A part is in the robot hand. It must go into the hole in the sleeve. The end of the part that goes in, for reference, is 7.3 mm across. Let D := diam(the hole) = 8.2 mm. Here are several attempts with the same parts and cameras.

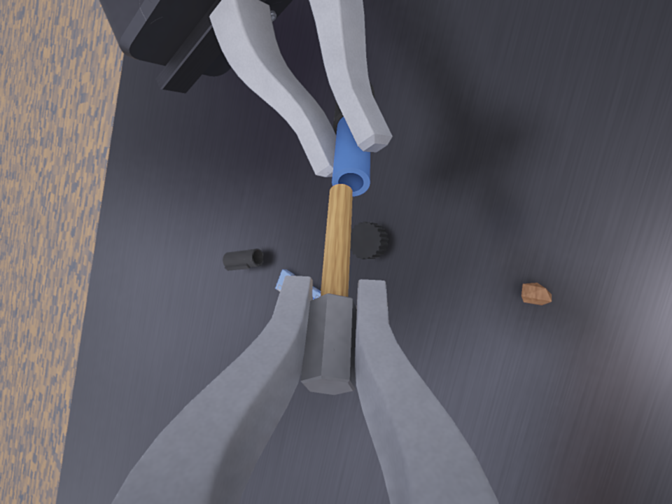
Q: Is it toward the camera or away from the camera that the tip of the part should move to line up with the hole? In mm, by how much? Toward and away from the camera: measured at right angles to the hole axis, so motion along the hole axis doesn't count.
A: toward, 2.2 mm
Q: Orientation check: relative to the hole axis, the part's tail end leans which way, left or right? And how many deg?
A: 0°
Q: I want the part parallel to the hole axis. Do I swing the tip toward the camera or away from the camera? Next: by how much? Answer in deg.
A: away, 2°
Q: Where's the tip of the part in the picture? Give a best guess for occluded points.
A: (341, 192)

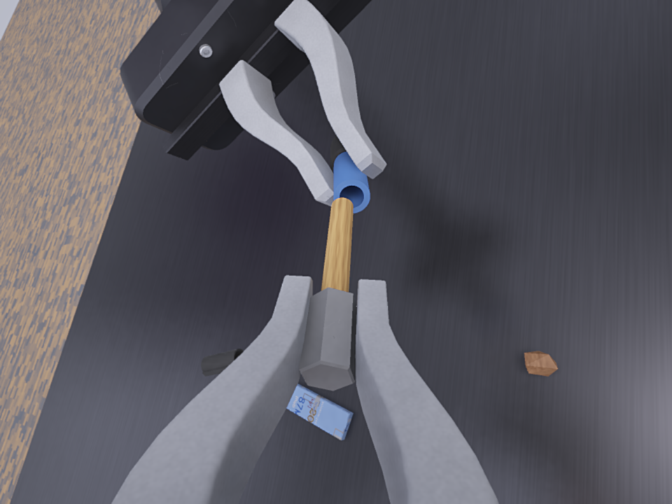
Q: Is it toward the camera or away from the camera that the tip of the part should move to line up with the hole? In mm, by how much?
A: toward, 2.9 mm
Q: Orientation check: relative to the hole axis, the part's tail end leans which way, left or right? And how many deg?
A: left, 5°
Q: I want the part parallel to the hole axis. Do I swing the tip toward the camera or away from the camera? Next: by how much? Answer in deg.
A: away, 12°
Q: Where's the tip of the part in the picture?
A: (342, 206)

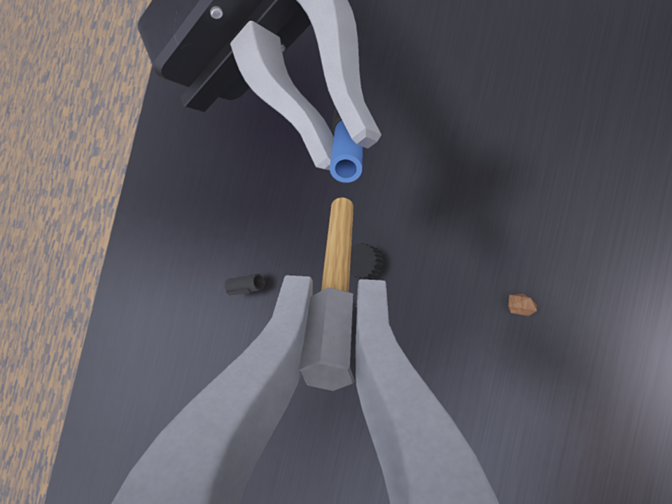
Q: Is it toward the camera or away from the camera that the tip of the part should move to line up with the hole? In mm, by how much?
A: 0.0 mm
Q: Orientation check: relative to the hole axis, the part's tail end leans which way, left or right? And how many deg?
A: 0°
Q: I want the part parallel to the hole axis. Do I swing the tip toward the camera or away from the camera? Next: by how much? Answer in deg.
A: 0°
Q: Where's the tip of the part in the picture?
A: (342, 206)

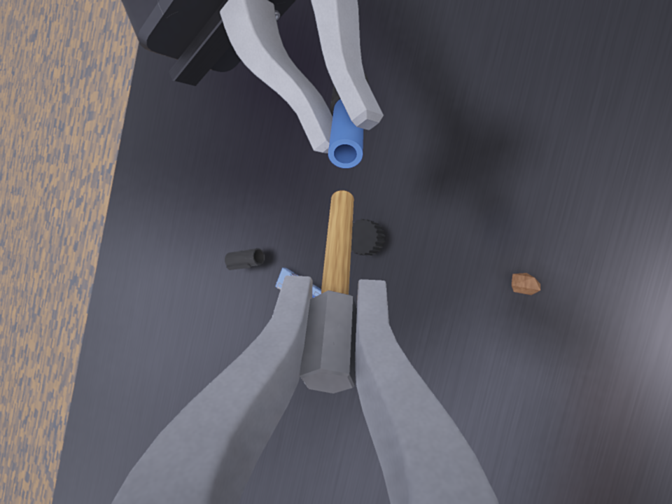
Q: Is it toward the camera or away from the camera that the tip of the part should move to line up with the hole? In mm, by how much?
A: toward, 3.5 mm
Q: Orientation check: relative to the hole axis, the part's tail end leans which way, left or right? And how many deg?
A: 0°
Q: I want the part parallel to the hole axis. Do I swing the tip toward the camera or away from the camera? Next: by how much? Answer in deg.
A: 0°
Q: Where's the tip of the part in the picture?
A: (342, 199)

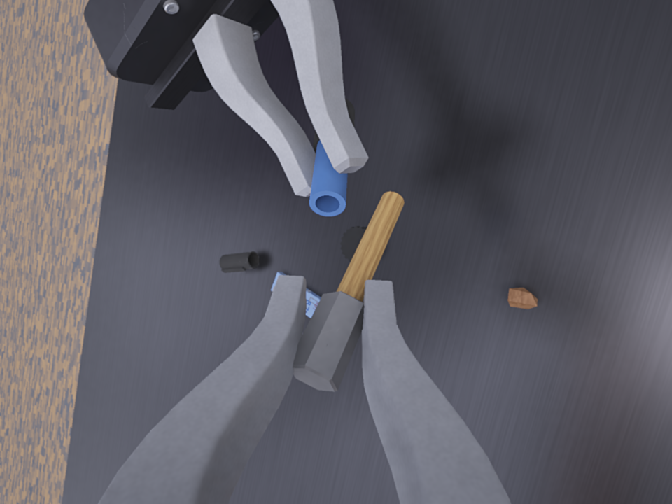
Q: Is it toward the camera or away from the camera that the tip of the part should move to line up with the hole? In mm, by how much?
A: away, 4.9 mm
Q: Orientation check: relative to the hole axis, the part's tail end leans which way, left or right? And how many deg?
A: left, 19°
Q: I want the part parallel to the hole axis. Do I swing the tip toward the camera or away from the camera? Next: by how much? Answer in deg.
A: 0°
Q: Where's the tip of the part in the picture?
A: (393, 200)
